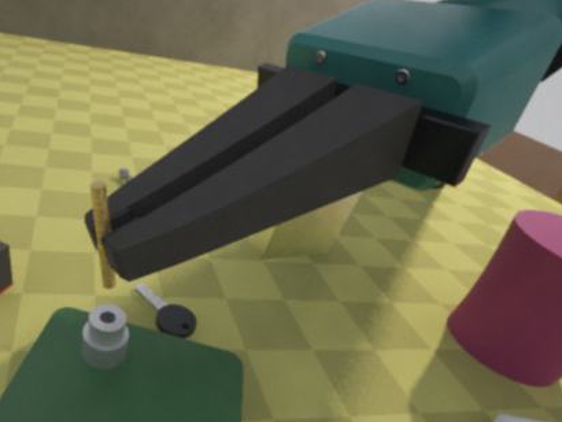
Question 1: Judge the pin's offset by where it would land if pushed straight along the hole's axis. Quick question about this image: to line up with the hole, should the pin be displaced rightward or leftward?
It should be displaced rightward.
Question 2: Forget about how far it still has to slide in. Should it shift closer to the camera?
No
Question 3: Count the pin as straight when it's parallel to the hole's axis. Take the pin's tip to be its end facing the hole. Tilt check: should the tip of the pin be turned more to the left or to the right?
left
